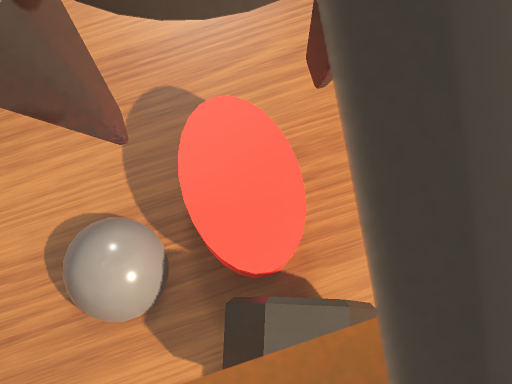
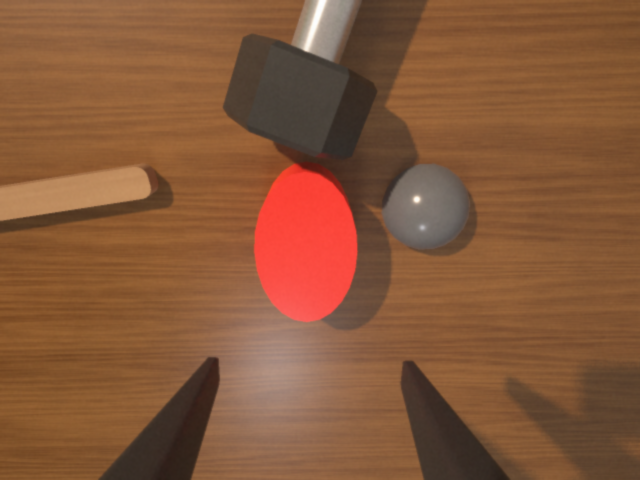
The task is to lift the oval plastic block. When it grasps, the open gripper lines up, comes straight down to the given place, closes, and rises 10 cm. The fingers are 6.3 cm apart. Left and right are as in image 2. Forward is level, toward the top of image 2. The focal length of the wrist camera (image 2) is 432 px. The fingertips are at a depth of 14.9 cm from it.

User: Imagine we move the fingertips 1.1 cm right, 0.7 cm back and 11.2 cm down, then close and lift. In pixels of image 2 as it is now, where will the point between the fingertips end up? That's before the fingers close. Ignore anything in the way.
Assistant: (332, 265)

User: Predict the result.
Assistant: A finger hits the oval plastic block on the way in.

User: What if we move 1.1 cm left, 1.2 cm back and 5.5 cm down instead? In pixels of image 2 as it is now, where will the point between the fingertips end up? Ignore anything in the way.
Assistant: (288, 321)

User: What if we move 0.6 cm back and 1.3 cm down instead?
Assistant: (311, 363)

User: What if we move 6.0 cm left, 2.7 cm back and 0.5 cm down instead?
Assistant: (151, 423)
